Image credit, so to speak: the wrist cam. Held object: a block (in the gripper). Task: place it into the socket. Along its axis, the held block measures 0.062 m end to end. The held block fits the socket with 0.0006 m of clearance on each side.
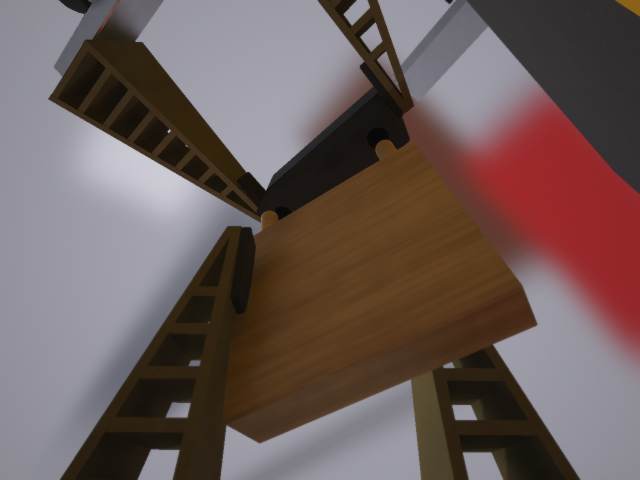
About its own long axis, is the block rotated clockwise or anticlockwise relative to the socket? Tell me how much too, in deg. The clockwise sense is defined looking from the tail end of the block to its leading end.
11° clockwise

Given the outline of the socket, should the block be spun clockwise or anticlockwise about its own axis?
Anticlockwise

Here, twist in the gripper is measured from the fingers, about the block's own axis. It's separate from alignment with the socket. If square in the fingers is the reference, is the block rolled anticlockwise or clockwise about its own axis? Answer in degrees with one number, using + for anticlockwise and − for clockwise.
32

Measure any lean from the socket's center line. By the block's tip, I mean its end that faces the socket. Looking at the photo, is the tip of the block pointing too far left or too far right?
It's pointing too far left.

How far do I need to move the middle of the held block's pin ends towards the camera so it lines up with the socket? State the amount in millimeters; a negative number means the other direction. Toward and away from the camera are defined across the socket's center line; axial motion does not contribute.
-1.3

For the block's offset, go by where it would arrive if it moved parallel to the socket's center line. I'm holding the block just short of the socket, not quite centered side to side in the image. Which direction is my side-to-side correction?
Rightward.

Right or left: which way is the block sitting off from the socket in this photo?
left

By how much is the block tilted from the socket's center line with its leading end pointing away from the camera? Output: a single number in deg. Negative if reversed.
-2

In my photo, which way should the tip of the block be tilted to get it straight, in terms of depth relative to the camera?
Away from the camera
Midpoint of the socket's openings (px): (327, 179)
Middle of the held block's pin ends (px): (324, 183)
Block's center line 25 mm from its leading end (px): (336, 235)
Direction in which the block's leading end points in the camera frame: [-0.11, -0.60, 0.79]
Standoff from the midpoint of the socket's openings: 5.9 mm
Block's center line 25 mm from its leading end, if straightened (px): (315, 230)
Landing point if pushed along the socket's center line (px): (325, 175)
